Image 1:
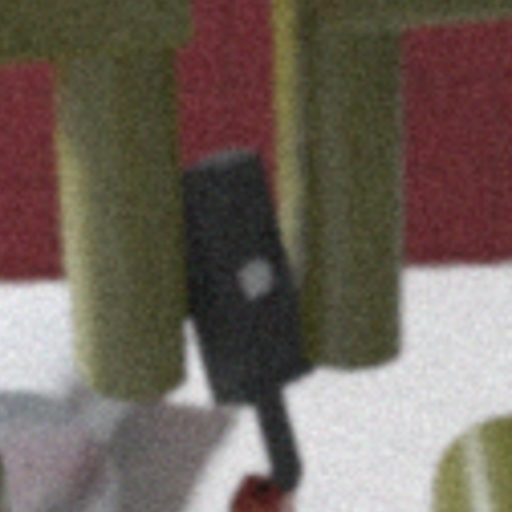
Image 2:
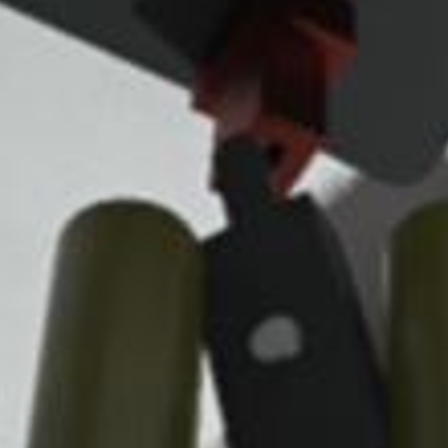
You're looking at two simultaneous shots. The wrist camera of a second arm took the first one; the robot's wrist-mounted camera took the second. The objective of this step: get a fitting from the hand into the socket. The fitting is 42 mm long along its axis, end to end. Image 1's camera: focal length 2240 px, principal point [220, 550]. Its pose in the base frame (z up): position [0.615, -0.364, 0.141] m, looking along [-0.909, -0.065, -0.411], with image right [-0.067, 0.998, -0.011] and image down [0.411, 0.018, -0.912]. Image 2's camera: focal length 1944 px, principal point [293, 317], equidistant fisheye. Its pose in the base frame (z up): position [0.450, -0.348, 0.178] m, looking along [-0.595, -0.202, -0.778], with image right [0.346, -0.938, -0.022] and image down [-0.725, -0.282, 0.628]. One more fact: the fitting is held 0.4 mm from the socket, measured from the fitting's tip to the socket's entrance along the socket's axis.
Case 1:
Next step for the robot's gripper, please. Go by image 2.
Tilt the fitting's tail end 13° to the left and 7° nearer to the camera, pivoting on its tip. Turn it 37° anticlockwise, as seen from its tail end. Move the fitting 3.2 mm to the right and 3.0 mm further from the camera. Then slide it straight in.

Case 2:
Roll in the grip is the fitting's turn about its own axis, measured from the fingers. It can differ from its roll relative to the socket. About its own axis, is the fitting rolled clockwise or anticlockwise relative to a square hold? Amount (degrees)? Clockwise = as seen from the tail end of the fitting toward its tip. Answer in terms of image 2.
anticlockwise, 24°

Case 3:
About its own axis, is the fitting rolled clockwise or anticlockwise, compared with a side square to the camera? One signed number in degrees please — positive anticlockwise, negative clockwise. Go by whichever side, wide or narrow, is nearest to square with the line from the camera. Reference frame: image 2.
14
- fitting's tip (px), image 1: [293, 491]
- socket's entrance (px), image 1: [262, 488]
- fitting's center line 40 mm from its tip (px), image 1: [210, 184]
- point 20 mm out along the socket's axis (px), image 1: [261, 337]
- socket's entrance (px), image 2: [266, 164]
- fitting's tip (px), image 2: [232, 137]
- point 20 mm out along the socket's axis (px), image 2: [258, 302]
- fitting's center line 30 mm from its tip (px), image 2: [299, 383]
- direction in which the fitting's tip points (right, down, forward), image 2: [-0.20, -0.71, 0.67]
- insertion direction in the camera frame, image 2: [0.02, -0.63, 0.78]
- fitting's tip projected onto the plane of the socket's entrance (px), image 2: [232, 135]
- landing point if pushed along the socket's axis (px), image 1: [293, 494]
